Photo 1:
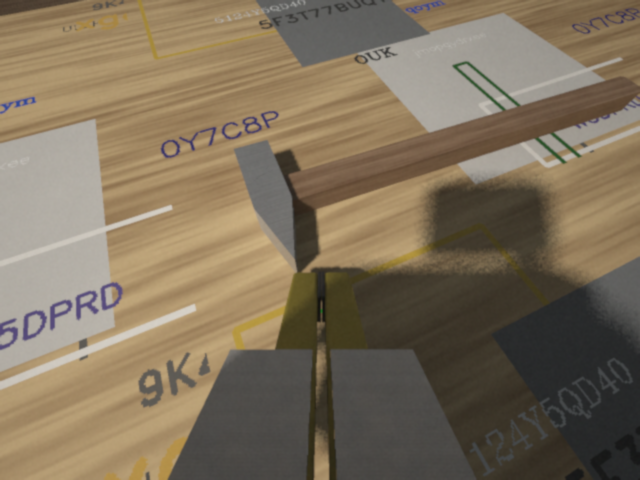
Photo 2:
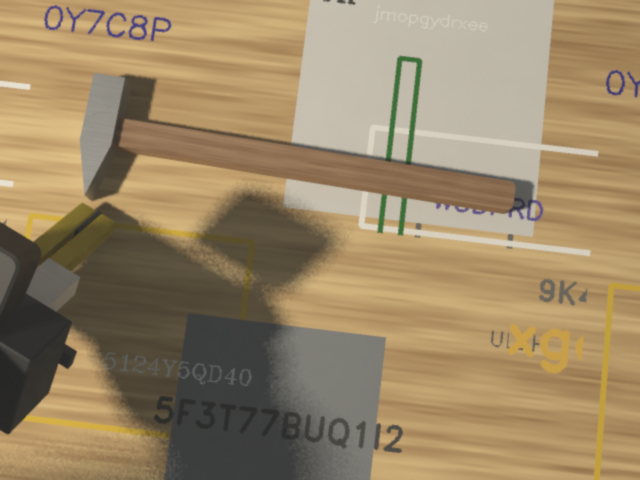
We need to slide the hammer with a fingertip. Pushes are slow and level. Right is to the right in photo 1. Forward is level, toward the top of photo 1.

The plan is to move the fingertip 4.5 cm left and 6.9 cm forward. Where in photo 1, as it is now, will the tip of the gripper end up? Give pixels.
(245, 171)

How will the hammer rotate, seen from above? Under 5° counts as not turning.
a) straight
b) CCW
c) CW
c

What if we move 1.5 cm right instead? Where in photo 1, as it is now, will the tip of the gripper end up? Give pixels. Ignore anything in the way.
(351, 282)

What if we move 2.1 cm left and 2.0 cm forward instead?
(279, 245)

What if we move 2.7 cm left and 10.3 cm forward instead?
(280, 132)
